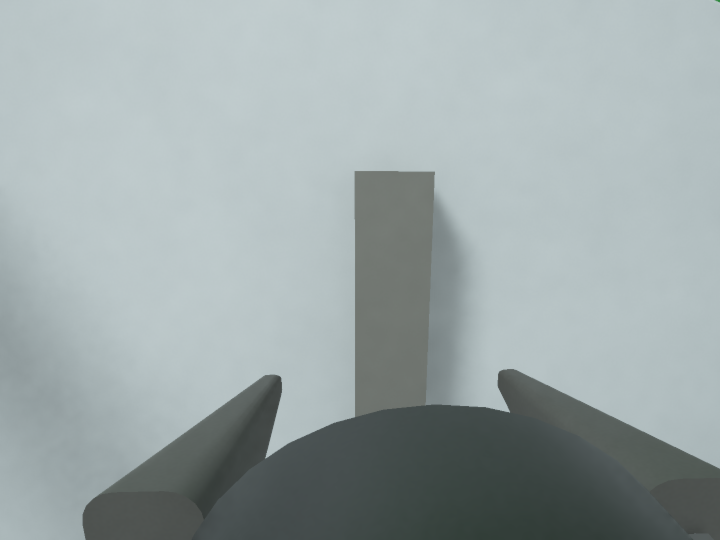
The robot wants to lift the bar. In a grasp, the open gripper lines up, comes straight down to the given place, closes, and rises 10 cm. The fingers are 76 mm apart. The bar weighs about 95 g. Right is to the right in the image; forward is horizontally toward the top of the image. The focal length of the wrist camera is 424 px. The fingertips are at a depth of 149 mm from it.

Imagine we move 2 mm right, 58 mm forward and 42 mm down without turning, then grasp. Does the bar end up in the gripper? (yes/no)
yes

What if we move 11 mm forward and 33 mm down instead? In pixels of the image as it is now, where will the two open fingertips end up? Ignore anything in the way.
[294, 322] and [474, 318]

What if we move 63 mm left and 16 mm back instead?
[108, 427] and [320, 422]

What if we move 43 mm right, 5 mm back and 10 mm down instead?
[399, 383] and [600, 378]

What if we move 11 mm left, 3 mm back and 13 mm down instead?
[258, 374] and [457, 370]
